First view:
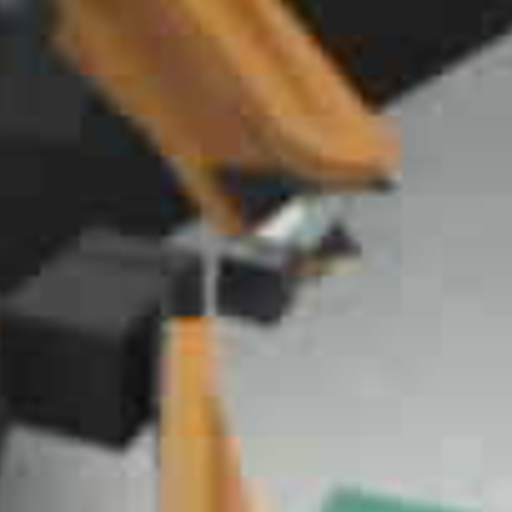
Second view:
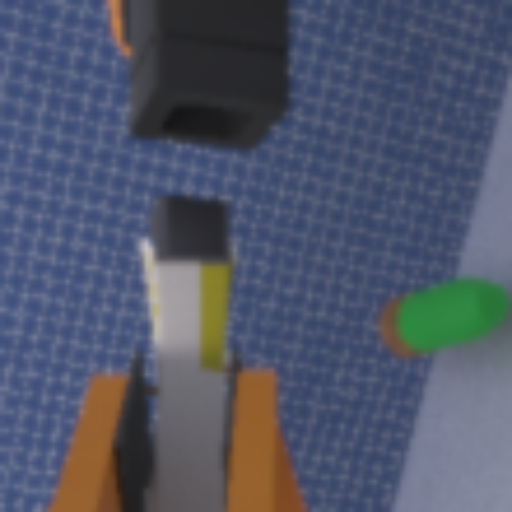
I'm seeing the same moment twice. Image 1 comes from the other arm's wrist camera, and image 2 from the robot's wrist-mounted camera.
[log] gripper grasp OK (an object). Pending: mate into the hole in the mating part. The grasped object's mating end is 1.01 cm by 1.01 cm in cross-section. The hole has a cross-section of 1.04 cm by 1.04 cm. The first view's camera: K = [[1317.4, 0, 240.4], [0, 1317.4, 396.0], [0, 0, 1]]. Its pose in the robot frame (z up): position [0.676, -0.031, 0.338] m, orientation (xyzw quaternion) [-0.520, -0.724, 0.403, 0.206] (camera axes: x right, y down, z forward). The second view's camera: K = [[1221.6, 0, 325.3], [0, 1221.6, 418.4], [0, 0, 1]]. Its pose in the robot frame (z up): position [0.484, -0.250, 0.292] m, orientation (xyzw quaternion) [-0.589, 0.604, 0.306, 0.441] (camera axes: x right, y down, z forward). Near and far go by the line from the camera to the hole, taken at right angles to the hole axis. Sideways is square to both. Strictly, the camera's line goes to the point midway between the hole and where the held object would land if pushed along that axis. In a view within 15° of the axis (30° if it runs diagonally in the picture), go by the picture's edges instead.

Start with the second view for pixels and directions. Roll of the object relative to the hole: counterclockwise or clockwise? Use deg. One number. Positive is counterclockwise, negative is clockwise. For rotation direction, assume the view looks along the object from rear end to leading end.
5
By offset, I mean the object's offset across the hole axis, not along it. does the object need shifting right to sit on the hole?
yes
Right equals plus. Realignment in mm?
2.3 mm
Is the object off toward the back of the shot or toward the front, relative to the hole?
Toward the back
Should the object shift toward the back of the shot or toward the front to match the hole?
Toward the front
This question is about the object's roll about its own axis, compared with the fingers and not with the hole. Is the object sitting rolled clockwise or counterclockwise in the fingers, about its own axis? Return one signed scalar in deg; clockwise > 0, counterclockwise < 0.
15
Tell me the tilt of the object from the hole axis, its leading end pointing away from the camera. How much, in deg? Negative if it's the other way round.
1
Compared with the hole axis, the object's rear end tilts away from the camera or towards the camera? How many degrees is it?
1° towards
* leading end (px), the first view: [246, 292]
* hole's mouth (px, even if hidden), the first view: [146, 297]
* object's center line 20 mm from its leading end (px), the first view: [296, 233]
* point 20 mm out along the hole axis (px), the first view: [206, 236]
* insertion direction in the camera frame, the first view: [-0.38, 0.50, -0.77]
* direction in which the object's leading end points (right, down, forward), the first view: [-0.37, 0.50, -0.78]
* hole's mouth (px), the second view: [207, 122]
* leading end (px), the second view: [189, 207]
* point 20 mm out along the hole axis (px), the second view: [206, 276]
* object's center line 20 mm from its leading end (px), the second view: [190, 353]
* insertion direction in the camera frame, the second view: [-0.01, -0.99, 0.13]
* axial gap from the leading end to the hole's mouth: 7.8 mm
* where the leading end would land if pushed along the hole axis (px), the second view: [189, 152]
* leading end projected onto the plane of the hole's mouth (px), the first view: [224, 318]
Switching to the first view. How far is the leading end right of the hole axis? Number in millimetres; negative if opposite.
9.5
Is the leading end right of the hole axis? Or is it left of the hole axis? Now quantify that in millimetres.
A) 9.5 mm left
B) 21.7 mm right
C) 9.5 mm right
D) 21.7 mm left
C
